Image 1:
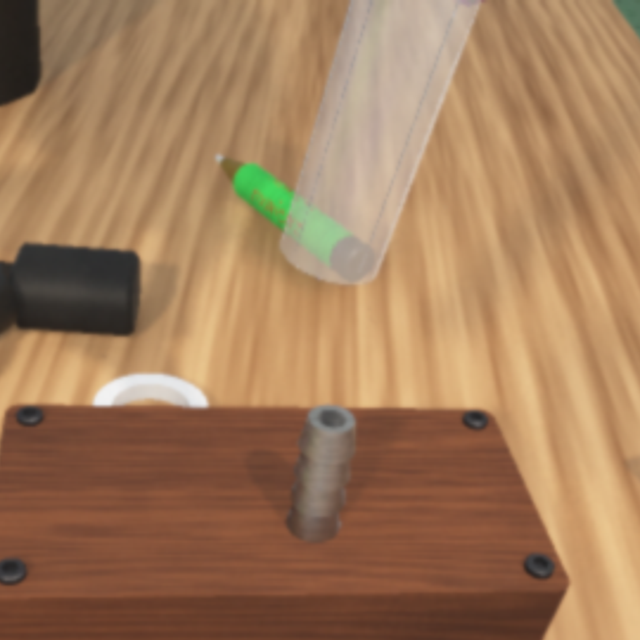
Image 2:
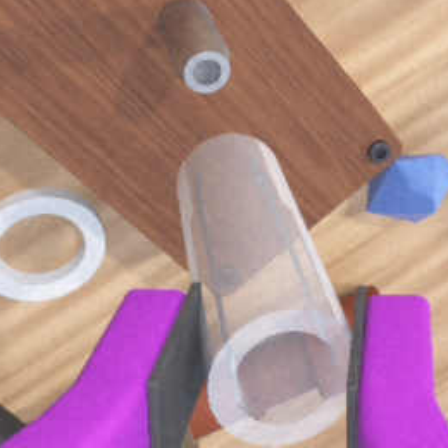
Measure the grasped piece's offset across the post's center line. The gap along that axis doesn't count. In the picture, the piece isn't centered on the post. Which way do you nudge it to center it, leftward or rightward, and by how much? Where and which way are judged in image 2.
Rightward, 3.5 mm

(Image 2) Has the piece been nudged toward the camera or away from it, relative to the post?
Away from it

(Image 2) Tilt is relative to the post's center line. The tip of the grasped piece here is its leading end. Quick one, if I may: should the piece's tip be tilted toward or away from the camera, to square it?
Toward

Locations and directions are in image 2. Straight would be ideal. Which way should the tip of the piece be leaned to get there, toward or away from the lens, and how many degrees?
Toward the lens, 9.3°

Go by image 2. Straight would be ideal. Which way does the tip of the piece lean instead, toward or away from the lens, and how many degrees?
Away from the lens, 9.3°

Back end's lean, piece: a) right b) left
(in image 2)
b

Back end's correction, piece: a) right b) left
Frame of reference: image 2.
a
